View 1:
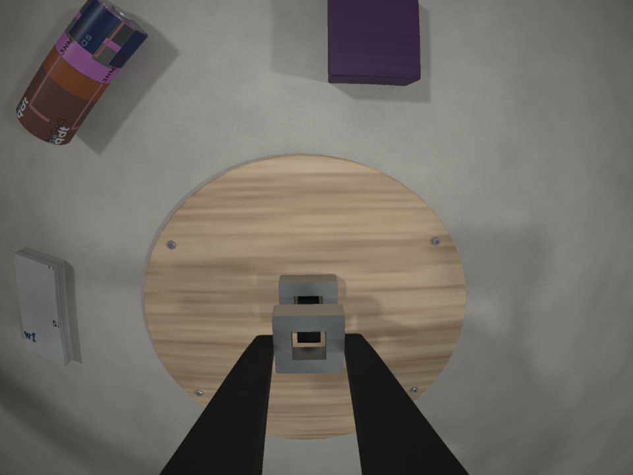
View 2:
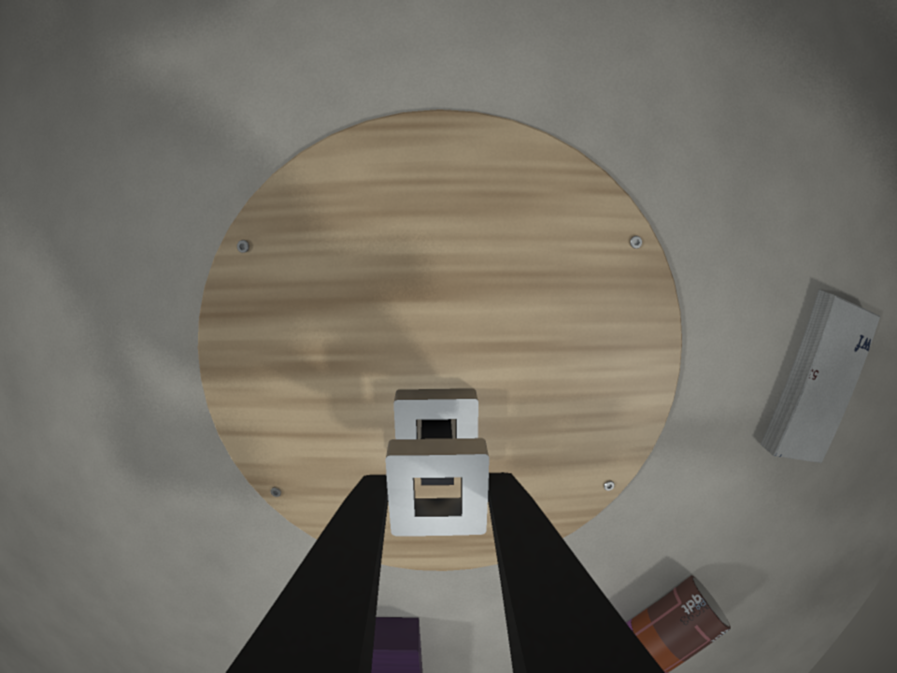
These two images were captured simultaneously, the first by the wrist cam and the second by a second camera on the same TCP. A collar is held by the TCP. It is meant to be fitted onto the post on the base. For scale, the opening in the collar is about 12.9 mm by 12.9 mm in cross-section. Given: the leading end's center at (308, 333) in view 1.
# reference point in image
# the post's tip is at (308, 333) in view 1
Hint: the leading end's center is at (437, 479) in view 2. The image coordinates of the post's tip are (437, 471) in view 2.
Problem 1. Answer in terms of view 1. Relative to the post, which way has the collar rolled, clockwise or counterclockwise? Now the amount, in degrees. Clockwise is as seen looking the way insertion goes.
0°
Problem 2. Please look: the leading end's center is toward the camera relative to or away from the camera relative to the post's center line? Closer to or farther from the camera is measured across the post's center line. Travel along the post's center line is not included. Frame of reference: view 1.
toward
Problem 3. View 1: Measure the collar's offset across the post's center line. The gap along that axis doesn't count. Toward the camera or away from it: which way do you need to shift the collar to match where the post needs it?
Away
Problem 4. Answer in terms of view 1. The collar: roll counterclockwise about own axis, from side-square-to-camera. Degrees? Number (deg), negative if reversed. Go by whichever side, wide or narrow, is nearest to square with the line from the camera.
0
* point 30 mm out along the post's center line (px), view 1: (309, 381)
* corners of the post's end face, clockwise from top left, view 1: (296, 323), (320, 322), (320, 342), (297, 343)
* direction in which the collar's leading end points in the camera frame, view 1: [-0.03, -0.29, 0.96]
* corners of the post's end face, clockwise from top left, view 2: (419, 457), (454, 456), (454, 485), (420, 485)
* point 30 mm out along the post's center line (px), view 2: (438, 539)
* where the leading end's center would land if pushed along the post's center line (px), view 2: (437, 475)
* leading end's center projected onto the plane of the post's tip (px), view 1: (308, 330)
